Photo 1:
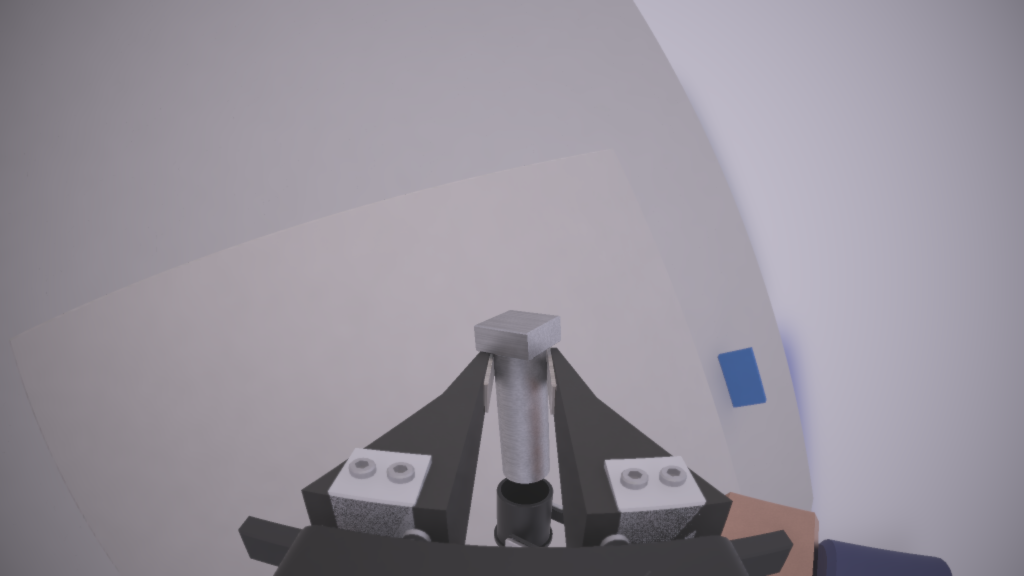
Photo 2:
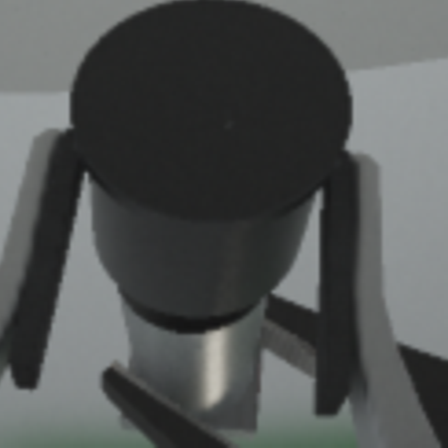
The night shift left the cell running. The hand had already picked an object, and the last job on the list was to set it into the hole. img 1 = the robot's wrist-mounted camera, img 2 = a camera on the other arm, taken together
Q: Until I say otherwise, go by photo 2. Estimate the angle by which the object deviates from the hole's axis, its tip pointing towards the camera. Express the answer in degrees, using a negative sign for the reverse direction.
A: 3

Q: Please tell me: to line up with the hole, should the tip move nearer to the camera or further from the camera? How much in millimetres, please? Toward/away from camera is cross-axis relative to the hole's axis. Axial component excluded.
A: further, 0.3 mm

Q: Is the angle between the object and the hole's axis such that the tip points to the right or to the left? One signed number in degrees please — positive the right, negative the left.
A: -3

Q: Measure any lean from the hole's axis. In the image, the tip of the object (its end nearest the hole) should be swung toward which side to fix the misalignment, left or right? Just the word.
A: right
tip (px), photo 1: (526, 469)
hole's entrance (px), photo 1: (525, 489)
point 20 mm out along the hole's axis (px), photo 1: (526, 455)
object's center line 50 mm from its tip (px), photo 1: (520, 370)
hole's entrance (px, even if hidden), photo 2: (197, 227)
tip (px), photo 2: (193, 265)
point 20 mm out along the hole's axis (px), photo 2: (190, 284)
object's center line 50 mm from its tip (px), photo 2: (194, 354)
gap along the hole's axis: 12.1 mm
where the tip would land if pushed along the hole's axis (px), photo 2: (197, 229)
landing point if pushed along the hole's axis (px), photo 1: (525, 489)

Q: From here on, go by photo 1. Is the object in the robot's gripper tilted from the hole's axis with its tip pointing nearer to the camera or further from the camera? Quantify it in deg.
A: 0 degrees
